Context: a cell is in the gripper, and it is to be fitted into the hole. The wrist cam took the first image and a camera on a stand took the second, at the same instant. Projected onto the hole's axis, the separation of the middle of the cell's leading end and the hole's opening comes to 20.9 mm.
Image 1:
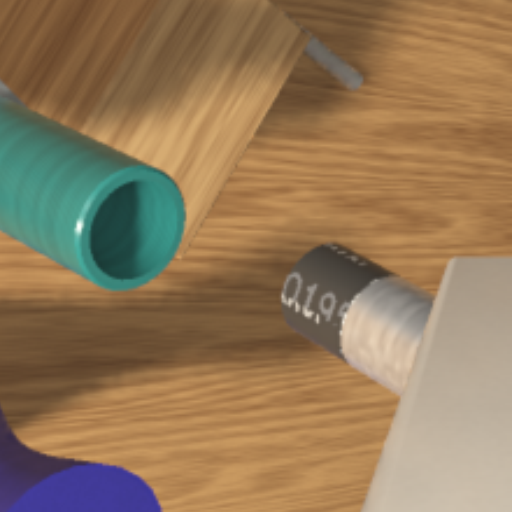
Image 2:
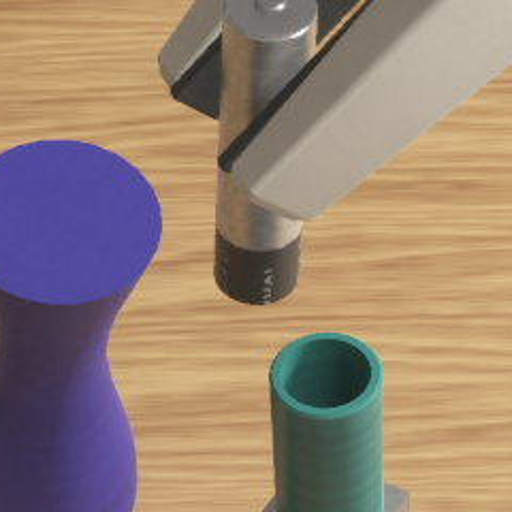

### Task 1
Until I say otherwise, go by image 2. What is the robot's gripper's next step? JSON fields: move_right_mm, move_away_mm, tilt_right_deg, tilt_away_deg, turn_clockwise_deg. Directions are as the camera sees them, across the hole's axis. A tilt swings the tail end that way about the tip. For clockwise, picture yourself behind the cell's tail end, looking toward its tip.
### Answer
{"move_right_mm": 8.1, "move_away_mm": 0.9, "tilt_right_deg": -4, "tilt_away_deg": -2, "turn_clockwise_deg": 0}
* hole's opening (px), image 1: [134, 230]
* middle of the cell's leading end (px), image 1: [319, 288]
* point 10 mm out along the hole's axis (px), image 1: [192, 260]
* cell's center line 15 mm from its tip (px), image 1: [413, 342]
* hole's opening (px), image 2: [325, 373]
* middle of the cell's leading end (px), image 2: [256, 275]
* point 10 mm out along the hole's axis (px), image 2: [324, 323]
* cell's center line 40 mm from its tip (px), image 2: [269, 33]
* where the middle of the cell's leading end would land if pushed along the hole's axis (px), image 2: [262, 381]
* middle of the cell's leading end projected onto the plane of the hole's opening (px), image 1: [193, 226]

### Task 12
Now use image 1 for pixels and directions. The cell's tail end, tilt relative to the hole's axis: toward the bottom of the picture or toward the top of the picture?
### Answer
down

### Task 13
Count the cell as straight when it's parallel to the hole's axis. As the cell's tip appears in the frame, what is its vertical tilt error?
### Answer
Tip tilted up
